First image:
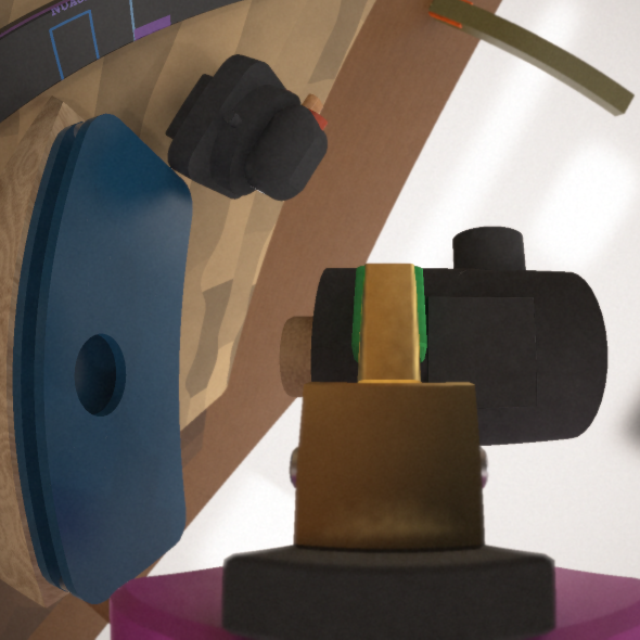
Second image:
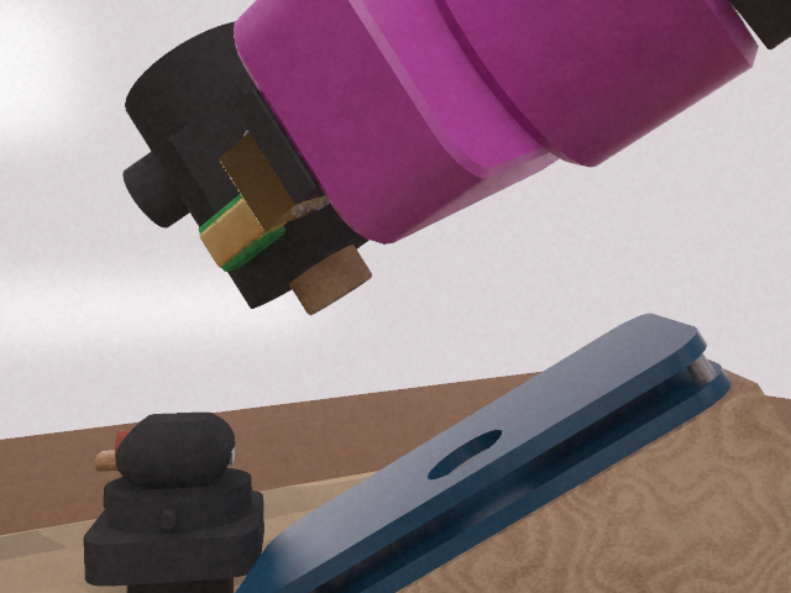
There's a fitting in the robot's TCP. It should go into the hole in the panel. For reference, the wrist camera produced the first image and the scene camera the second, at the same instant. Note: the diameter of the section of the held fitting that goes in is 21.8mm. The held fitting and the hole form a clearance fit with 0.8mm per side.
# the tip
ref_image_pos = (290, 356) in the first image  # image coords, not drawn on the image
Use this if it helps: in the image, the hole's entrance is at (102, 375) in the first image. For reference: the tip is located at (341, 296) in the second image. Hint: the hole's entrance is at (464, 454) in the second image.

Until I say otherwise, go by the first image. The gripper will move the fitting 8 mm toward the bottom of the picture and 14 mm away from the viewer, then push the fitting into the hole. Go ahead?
No. That move goes the wrong way. Shift the fitting 8 mm toward the bottom of the picture and 14 mm toward the viewer. Then push it straight in.

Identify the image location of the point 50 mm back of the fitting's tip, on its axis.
(475, 357)

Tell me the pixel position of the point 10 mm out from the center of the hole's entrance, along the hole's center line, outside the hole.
(127, 378)

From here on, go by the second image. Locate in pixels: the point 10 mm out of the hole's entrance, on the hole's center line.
(444, 422)

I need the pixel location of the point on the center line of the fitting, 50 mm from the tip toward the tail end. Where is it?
(248, 149)

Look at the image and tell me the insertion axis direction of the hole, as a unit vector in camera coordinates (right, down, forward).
[0.53, 0.85, -0.02]

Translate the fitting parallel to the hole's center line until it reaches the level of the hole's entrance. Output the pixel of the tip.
(441, 455)

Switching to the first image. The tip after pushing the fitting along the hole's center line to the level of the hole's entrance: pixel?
(131, 350)

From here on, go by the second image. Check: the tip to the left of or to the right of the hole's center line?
left
